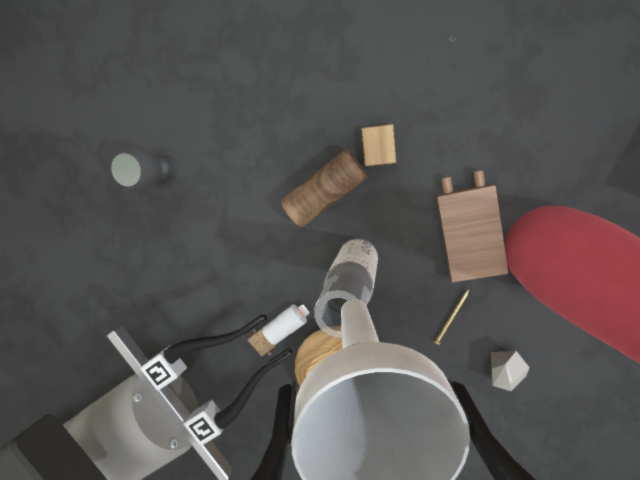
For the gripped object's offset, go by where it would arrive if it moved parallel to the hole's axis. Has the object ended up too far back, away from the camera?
No
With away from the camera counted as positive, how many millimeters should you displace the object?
12.4 mm
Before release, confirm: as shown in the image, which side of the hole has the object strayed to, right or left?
Right
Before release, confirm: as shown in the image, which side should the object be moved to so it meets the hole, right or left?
Left
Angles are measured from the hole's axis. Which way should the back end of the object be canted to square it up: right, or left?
It should be canted left.
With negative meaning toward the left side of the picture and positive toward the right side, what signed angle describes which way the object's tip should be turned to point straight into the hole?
+11°
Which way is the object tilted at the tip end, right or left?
Left
